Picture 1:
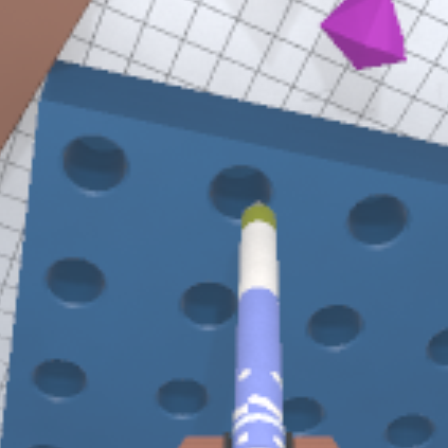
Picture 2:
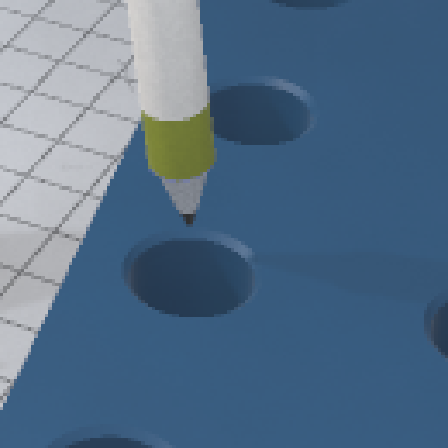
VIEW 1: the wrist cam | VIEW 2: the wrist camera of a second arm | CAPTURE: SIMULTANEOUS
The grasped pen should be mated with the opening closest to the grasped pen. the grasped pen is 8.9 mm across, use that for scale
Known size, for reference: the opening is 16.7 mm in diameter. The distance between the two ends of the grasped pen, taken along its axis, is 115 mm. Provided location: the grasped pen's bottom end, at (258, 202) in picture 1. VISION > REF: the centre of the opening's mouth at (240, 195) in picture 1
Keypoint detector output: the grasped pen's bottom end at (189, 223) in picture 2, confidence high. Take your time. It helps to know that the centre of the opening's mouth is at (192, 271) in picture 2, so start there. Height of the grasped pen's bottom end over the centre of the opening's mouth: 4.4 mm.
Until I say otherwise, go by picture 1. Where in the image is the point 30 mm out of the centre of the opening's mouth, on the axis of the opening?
(244, 258)

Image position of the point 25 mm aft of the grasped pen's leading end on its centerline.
(258, 245)

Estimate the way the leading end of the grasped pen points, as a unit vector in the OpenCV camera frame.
[0.00, -0.52, 0.85]

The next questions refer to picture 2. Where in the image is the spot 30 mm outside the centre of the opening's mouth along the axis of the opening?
(198, 83)

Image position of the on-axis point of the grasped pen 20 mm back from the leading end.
(174, 104)

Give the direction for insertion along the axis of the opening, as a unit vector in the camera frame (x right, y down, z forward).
[0.02, 0.87, 0.49]

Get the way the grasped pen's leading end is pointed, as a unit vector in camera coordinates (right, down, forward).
[0.14, 0.84, 0.52]

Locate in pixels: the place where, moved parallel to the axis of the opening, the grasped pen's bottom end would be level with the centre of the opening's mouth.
(188, 249)

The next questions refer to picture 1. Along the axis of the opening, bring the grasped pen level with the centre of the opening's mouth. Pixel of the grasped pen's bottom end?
(257, 193)

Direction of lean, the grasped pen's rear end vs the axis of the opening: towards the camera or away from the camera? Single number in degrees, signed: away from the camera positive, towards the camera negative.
-7

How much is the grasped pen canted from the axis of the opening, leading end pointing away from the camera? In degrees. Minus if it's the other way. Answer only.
7

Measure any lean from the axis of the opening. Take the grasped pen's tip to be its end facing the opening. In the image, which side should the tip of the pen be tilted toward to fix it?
Left

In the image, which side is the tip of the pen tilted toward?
Right
